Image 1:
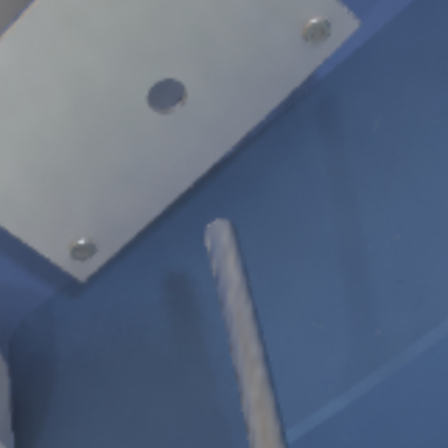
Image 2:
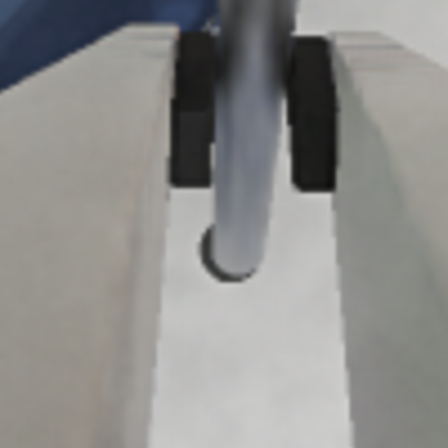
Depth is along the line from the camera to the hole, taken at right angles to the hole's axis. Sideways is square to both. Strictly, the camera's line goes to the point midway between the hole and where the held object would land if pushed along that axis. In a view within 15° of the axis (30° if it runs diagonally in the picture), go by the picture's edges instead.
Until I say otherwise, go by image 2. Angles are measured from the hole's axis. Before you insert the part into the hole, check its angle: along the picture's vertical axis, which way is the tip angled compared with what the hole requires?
Down

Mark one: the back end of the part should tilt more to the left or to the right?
right

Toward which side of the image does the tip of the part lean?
Right

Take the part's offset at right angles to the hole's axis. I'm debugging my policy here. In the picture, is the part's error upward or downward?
Upward

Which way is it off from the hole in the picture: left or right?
Left
